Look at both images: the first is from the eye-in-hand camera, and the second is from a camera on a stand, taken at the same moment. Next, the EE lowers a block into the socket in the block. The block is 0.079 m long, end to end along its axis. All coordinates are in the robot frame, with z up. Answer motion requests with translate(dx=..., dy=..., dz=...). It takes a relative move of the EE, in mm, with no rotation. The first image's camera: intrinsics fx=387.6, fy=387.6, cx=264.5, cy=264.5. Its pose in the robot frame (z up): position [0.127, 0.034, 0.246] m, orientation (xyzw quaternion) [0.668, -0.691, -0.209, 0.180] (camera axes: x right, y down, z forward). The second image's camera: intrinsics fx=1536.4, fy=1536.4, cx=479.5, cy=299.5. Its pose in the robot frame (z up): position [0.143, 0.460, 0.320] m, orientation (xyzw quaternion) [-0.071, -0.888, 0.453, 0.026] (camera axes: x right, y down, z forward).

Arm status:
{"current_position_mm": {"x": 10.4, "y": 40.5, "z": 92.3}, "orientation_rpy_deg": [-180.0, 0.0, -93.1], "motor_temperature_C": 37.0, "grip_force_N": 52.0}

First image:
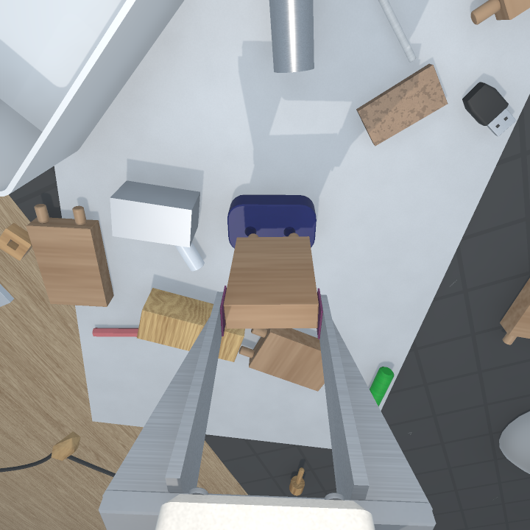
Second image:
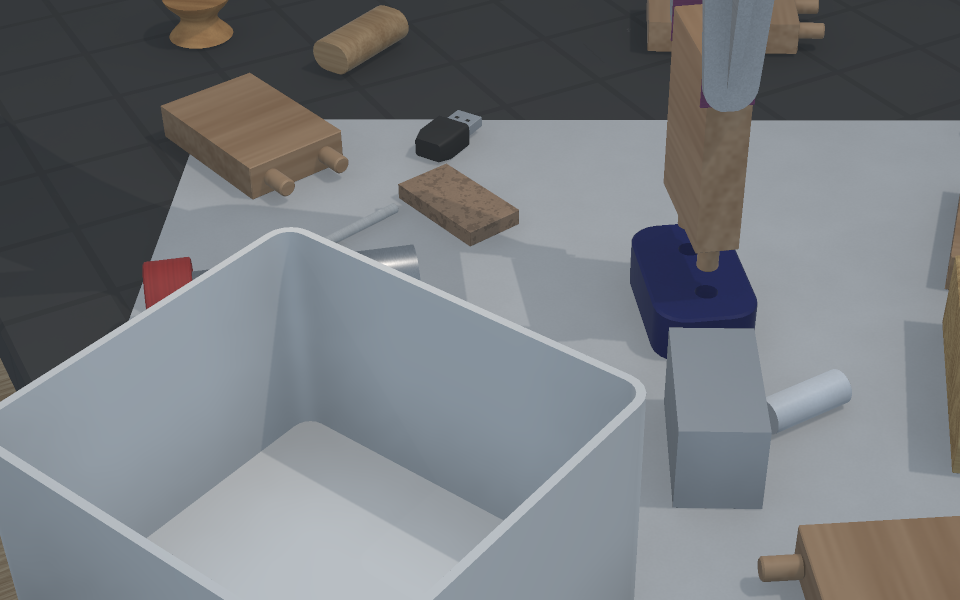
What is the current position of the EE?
{"x": 10.4, "y": 40.5, "z": 92.3}
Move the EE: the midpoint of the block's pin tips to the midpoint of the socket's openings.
translate(dx=-0.1, dy=2.4, dz=-8.5)
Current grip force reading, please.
52.0 N
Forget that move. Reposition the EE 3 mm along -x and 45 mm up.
translate(dx=-3.0, dy=0.0, dz=45.0)
